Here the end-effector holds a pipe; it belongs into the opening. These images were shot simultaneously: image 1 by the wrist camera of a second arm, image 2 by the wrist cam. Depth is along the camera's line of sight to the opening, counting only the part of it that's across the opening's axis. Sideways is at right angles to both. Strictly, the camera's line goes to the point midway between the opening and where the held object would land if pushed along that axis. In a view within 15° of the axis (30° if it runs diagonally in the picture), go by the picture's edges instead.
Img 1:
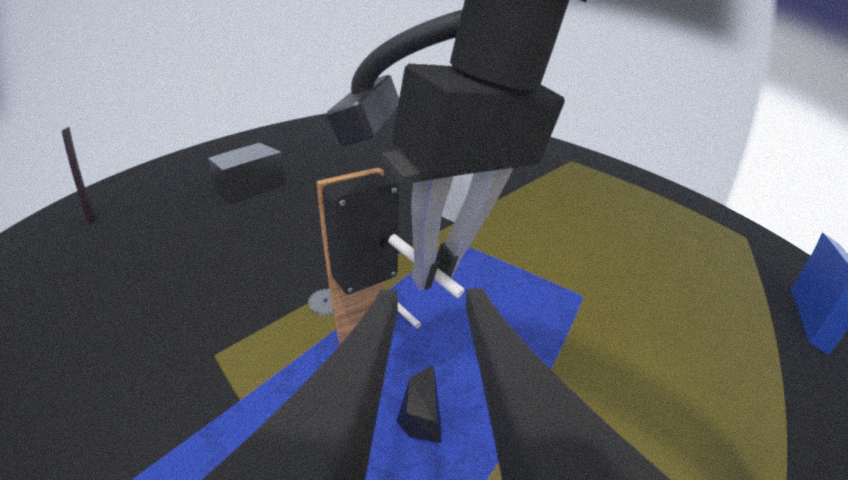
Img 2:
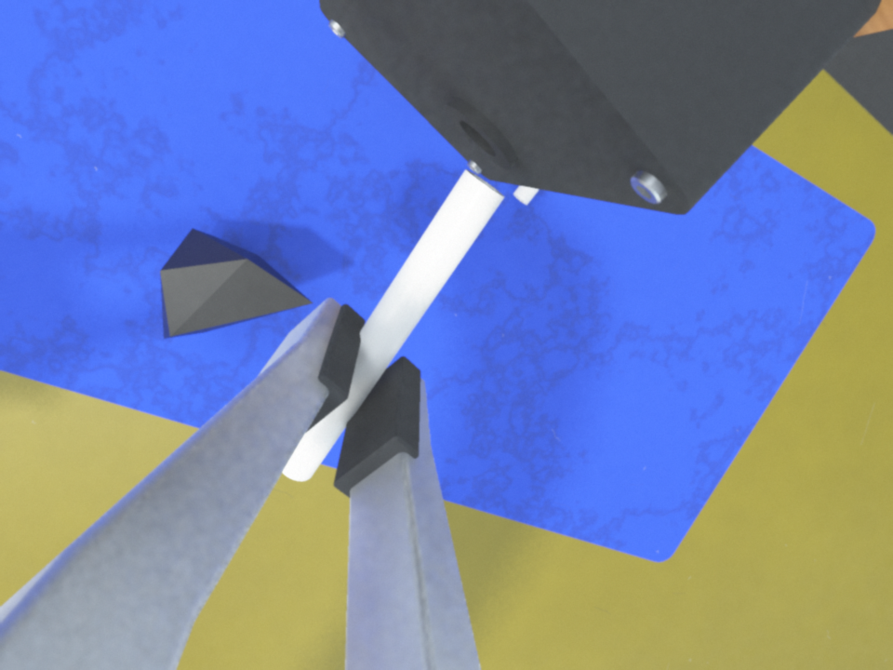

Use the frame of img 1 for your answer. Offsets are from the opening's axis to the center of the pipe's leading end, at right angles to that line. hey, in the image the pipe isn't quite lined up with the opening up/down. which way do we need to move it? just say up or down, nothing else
down
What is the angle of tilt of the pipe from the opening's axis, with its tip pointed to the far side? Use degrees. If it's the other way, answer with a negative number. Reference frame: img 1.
-14
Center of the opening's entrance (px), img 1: [383, 243]
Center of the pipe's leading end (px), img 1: [392, 238]
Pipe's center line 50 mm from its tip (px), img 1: [435, 273]
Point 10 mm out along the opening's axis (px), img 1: [389, 248]
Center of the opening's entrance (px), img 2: [477, 138]
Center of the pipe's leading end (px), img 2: [485, 183]
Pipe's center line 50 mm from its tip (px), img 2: [351, 382]
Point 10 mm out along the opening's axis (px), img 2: [442, 179]
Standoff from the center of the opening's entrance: 6 mm
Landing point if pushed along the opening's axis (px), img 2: [505, 159]
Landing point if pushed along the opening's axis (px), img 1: [389, 235]
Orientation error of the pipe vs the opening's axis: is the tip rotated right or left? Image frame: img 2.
Left
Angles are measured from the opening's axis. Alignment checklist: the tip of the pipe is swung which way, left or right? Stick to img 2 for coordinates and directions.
left
